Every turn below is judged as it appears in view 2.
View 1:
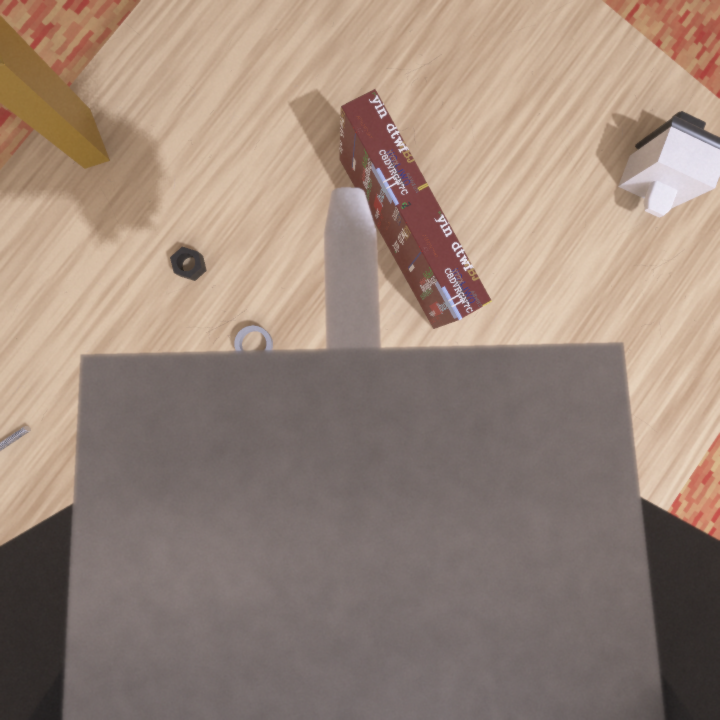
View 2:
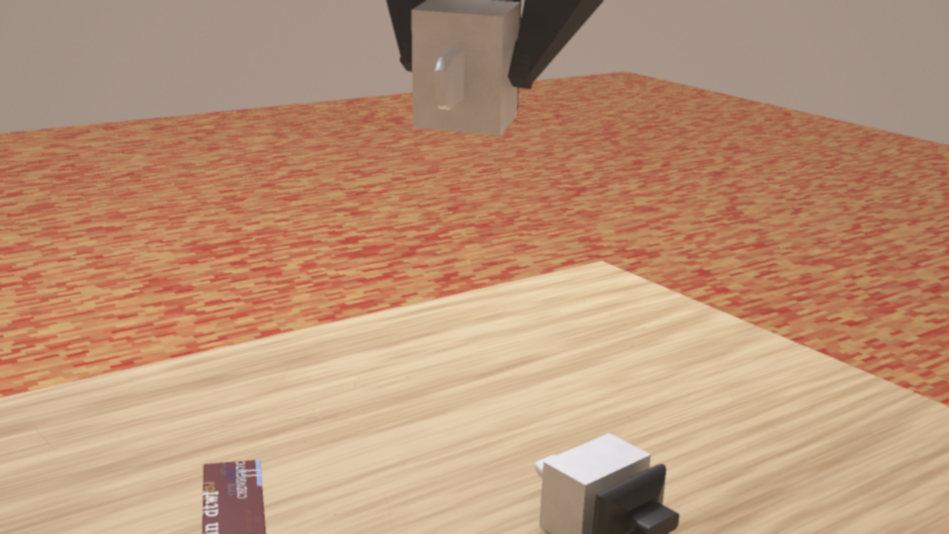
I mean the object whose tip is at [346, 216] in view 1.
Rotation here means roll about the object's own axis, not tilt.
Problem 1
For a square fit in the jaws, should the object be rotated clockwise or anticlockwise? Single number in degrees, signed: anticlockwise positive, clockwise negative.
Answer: -3
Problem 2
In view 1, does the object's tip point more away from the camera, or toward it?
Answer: away
